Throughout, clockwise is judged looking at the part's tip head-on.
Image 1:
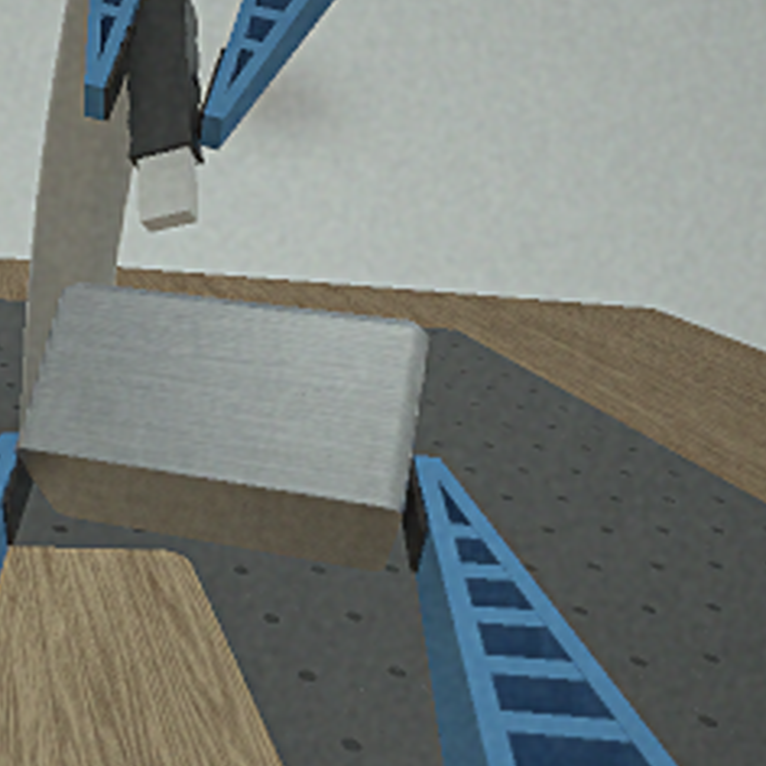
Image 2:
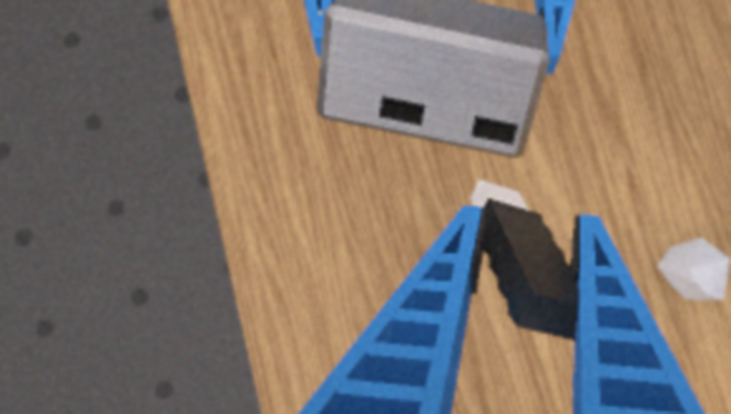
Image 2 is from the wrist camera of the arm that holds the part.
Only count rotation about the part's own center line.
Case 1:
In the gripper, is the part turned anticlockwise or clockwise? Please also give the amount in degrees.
22° anticlockwise

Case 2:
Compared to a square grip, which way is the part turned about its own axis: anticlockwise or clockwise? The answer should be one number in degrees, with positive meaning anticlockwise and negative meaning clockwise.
22
